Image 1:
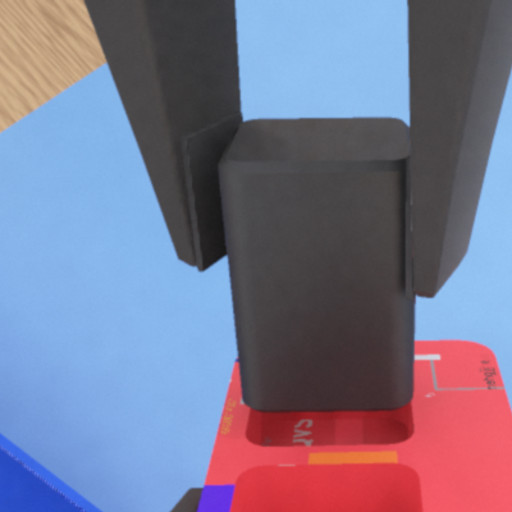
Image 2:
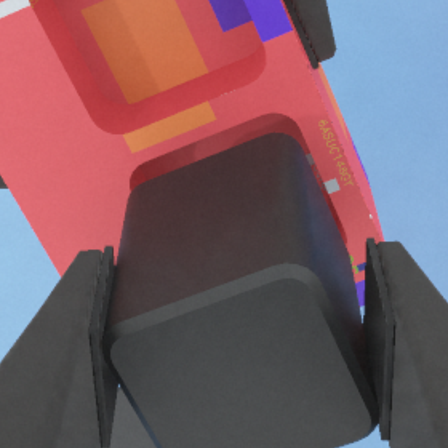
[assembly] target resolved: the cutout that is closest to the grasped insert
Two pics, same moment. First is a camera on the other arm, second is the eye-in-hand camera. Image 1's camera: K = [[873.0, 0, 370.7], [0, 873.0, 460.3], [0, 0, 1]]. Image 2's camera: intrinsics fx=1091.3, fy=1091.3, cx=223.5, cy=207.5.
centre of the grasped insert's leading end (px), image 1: (329, 374)
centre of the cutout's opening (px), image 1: (331, 402)
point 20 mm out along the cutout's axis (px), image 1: (326, 294)
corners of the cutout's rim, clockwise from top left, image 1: (258, 366), (407, 363), (415, 443), (242, 447)
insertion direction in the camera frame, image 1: [0.01, 0.83, 0.56]
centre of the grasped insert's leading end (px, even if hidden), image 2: (240, 231)
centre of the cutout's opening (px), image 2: (239, 213)
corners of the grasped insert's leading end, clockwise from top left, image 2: (129, 192), (286, 130), (348, 268), (198, 322)
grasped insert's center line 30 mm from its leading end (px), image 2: (242, 346)
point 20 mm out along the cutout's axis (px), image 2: (241, 281)
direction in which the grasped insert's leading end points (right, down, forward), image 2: [0.01, -0.47, 0.88]
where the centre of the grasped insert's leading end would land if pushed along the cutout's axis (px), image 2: (240, 214)
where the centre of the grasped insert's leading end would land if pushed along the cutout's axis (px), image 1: (330, 402)
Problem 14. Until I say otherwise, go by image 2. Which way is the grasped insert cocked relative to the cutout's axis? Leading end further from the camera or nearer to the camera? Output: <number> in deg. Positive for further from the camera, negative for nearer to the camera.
0
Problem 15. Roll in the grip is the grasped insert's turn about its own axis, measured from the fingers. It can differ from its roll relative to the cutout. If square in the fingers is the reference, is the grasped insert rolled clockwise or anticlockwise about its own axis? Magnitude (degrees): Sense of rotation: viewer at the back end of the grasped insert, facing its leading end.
anticlockwise, 22°
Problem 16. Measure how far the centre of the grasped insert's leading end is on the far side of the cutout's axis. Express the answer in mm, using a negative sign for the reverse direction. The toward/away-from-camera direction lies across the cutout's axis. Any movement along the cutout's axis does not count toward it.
0
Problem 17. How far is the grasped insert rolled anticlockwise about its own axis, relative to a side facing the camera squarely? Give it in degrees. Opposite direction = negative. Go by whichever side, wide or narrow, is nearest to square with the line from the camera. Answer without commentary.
22
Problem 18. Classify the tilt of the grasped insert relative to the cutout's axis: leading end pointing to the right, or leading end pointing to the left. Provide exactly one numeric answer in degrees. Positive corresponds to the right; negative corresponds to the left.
0
